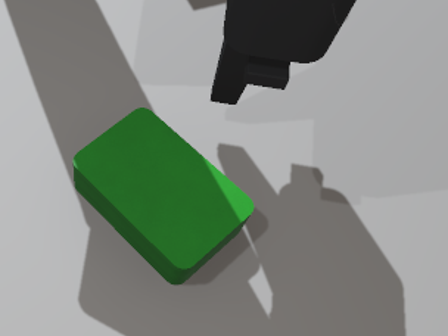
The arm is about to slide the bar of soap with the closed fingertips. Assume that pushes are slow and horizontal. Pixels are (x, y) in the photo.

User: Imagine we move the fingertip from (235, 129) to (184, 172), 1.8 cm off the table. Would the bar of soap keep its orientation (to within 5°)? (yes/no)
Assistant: yes
